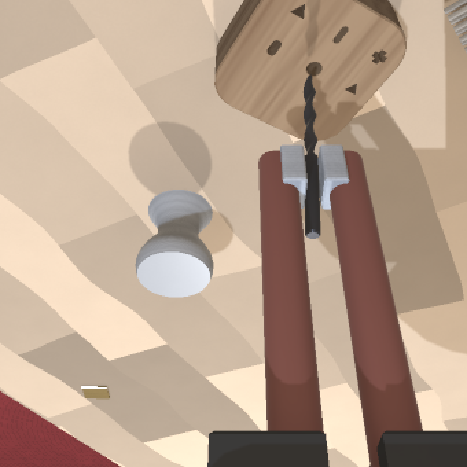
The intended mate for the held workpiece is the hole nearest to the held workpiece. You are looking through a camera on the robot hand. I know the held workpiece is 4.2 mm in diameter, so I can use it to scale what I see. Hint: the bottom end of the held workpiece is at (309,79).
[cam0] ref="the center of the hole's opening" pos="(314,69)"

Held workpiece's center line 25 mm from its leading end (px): (310,134)
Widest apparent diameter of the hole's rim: 16 px
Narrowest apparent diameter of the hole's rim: 13 px
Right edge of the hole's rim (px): (322,67)
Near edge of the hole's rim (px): (313,62)
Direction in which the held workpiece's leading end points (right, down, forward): [0.06, -0.79, 0.62]
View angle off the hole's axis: 32.6°
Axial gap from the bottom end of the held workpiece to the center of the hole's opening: 6 mm
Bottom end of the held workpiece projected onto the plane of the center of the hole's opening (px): (307,69)
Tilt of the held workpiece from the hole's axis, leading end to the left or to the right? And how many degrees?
5.2° right
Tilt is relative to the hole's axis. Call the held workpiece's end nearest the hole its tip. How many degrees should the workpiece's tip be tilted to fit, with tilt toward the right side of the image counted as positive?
-5.2°
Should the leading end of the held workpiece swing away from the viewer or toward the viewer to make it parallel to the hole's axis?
Away
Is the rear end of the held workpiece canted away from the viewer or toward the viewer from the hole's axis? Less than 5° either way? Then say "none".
Away
